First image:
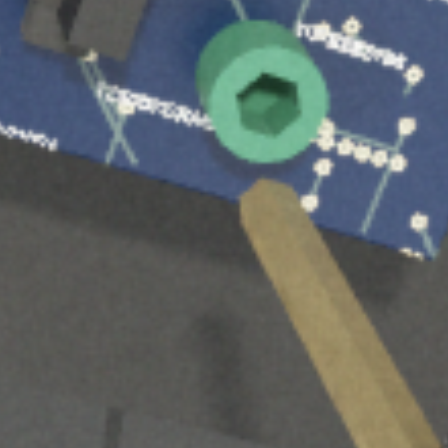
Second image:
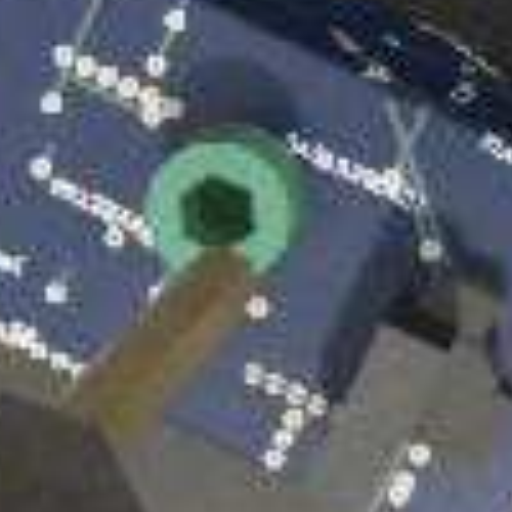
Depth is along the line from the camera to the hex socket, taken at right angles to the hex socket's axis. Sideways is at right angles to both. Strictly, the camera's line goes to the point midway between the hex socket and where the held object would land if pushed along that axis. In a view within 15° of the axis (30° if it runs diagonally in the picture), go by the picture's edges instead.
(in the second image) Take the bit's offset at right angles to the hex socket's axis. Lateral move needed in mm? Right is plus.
-3.3 mm
